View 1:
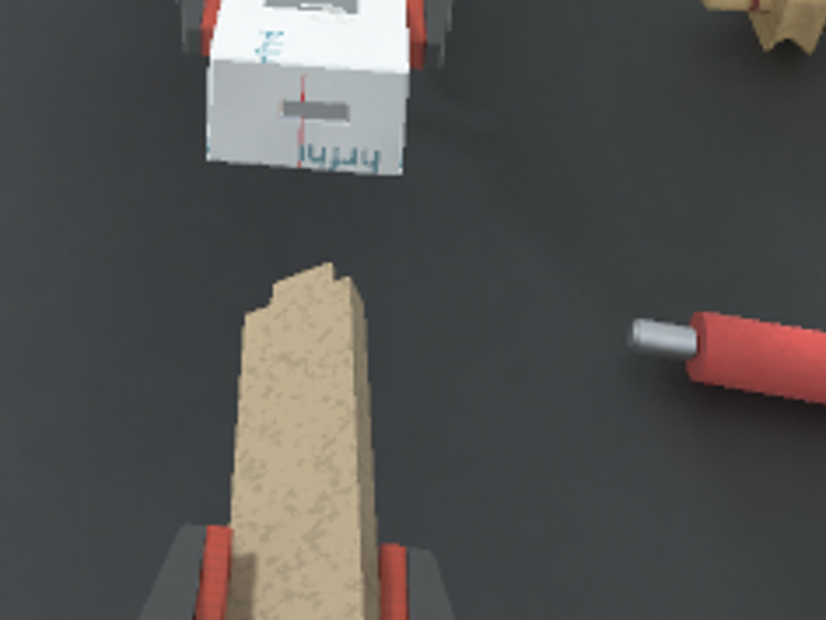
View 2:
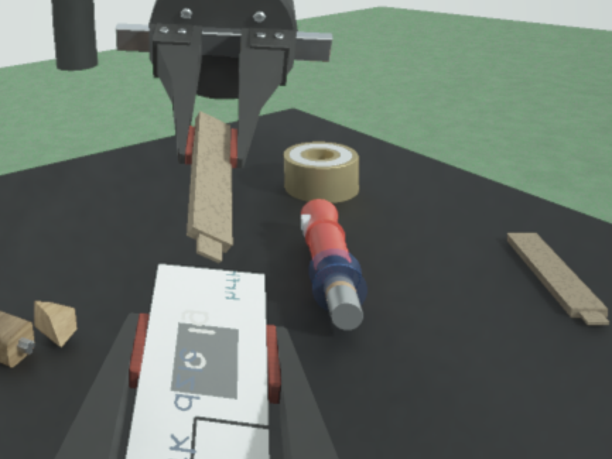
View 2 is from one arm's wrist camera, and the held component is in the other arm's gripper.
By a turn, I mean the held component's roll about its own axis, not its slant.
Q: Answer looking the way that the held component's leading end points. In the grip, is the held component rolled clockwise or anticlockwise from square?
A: anticlockwise
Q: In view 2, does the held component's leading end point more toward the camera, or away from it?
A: toward
